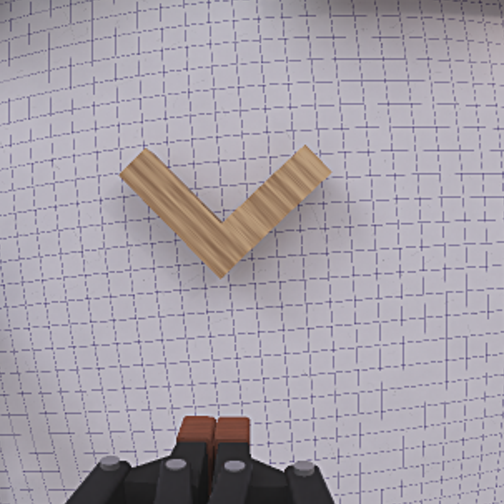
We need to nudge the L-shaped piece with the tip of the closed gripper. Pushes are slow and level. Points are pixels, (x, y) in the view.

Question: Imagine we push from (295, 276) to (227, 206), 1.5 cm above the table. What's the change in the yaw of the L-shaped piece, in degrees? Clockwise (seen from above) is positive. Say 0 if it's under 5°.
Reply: 0
